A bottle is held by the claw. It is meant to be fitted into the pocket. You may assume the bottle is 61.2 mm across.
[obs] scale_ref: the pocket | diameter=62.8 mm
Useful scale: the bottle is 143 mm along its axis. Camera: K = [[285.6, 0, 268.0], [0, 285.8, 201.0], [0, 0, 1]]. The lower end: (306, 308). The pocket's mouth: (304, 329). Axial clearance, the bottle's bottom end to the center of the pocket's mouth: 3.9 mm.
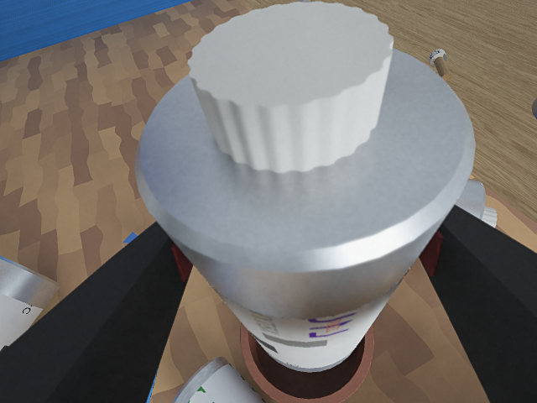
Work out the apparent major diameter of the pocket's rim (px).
126 px
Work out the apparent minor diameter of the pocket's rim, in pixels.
115 px
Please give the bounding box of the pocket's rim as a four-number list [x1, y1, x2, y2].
[248, 273, 364, 398]
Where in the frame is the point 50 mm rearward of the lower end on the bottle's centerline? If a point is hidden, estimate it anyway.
(303, 274)
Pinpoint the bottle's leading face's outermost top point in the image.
(302, 260)
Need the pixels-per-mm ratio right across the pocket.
1.8
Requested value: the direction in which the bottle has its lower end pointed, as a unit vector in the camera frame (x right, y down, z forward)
[0.13, 0.58, 0.80]
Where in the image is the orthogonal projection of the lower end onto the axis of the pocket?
(304, 327)
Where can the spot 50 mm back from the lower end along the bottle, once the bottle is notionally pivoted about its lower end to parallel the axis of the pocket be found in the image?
(305, 274)
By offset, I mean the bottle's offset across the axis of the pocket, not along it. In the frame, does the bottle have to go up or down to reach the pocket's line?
It has to go down in the frame.
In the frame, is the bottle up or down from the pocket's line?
It's up from the line in the frame.
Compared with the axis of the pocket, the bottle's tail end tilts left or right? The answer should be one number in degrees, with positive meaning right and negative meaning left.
-0.7
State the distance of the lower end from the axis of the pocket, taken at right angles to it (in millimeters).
9.9 mm
